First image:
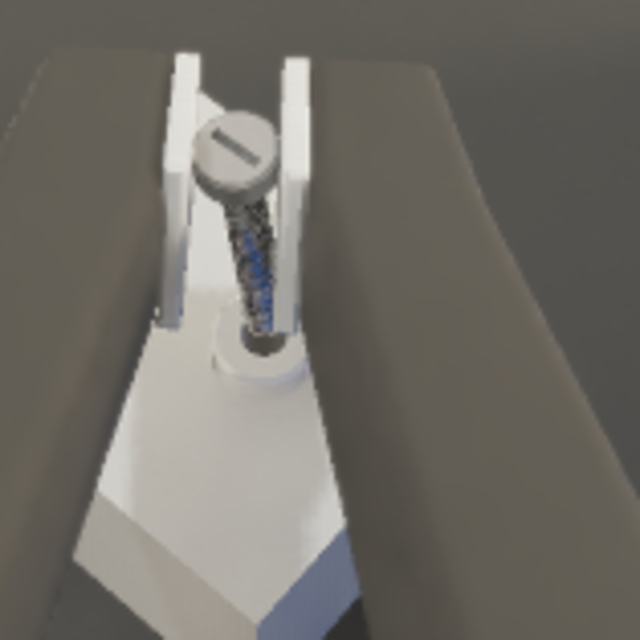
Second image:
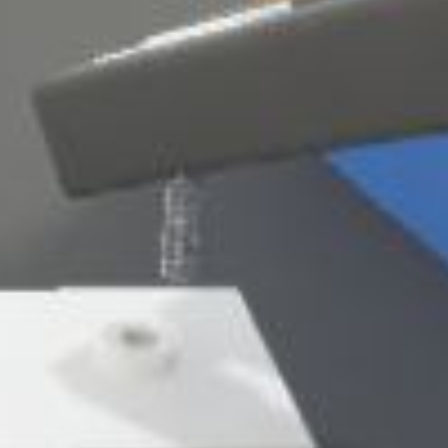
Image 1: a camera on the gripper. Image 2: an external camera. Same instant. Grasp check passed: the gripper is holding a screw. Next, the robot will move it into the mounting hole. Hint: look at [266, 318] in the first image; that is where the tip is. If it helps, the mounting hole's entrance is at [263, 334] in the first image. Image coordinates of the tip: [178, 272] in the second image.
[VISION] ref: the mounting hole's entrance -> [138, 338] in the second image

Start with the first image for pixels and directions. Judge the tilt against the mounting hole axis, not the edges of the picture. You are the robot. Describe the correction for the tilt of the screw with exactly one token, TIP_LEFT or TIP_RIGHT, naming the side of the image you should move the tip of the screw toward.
TIP_LEFT

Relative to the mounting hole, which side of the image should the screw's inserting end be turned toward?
Left

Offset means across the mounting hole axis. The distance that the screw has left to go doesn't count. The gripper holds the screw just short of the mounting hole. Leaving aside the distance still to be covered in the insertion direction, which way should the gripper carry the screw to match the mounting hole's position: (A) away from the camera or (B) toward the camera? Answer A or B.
A

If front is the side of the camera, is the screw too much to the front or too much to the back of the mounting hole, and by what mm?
Too much to the front, 3 mm.
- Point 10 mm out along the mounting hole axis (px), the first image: [265, 262]
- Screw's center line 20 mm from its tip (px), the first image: [237, 159]
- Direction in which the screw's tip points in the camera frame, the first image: [0.04, 0.68, 0.74]
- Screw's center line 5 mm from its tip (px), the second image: [180, 225]
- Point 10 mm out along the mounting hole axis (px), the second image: [150, 242]
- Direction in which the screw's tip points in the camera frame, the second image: [0.02, 0.85, 0.53]
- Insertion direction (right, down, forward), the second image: [-0.05, 0.89, 0.46]
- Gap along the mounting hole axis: 8 mm
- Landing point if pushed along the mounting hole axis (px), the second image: [167, 351]
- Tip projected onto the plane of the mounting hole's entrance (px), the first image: [264, 376]
